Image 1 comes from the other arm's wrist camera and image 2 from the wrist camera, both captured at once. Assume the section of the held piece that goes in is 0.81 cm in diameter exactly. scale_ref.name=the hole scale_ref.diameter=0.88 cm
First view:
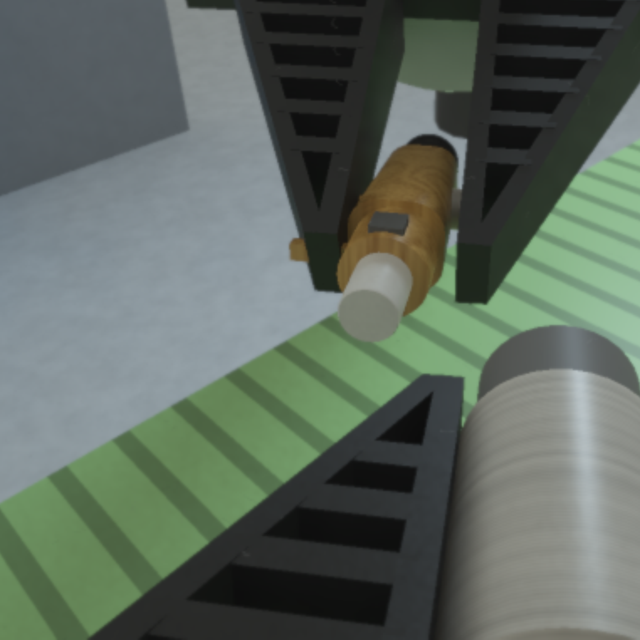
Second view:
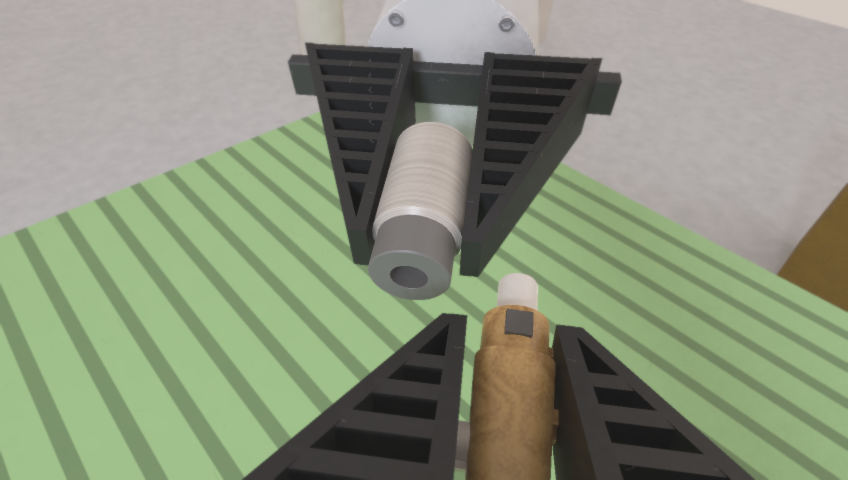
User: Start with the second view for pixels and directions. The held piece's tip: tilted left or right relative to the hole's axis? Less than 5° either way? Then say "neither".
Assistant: neither
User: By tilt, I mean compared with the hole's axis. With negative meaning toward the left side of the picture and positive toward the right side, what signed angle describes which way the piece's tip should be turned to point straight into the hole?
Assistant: -2°
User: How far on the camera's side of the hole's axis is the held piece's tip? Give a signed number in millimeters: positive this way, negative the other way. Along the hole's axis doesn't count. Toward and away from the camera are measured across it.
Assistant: 7
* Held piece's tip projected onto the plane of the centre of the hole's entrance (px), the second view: [518, 272]
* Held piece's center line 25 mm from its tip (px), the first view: [402, 230]
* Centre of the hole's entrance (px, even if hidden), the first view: [558, 392]
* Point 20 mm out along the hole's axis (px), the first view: [553, 311]
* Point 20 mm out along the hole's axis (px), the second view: [392, 357]
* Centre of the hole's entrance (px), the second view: [408, 277]
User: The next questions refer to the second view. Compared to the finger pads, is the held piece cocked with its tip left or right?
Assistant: Right
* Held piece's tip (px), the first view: [368, 316]
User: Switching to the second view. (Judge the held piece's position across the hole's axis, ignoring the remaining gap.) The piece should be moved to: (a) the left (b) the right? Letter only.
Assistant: a
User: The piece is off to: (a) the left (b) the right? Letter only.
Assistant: b
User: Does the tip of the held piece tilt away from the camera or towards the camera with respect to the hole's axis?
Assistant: Away
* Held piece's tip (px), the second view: [518, 284]
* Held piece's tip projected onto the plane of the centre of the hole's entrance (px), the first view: [363, 329]
